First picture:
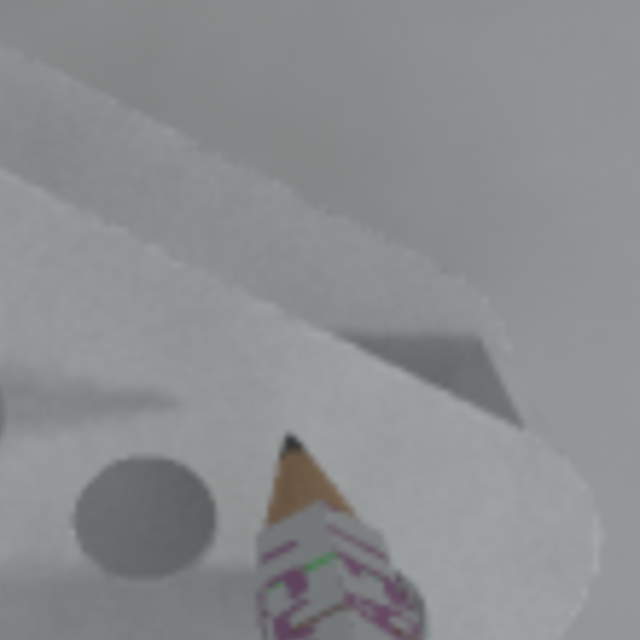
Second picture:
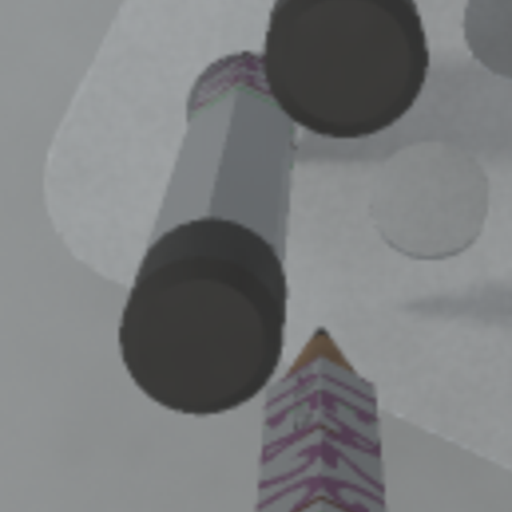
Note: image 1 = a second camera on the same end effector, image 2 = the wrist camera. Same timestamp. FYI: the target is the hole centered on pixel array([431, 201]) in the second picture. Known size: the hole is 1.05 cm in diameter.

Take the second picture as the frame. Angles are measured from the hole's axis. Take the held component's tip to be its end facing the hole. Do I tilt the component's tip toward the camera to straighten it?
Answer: Yes.

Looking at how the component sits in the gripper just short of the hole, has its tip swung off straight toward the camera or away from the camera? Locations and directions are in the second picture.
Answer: Its tip has swung 2° away from the camera.

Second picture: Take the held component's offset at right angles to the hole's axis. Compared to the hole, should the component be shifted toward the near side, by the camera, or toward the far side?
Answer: Toward the near side, 8.5 mm.

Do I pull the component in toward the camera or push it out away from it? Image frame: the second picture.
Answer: Pull it in toward the camera, 8.5 mm.

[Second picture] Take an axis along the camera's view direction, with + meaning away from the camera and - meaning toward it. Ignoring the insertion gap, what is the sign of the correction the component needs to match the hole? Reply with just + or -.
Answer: -

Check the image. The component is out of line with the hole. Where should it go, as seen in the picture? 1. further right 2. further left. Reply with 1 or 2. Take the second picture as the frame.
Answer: 1
